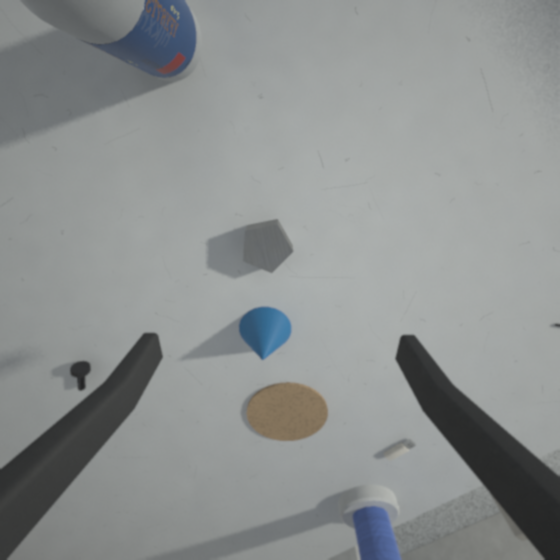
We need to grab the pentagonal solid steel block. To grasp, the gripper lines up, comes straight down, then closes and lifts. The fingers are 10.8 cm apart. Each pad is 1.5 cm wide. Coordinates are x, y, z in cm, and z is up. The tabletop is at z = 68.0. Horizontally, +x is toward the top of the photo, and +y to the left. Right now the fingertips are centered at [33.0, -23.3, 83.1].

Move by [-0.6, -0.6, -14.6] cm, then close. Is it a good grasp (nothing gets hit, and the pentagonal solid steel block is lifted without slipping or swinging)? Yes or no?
Yes
